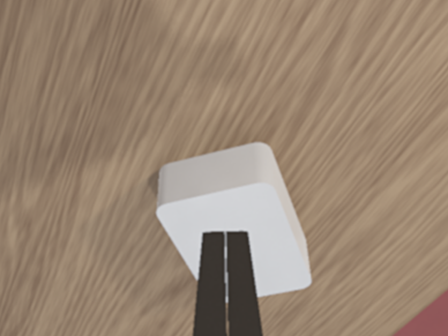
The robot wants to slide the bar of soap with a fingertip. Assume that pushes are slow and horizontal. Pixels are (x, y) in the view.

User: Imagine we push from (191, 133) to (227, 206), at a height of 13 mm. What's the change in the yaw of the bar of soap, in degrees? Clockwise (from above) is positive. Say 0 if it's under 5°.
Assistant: 0
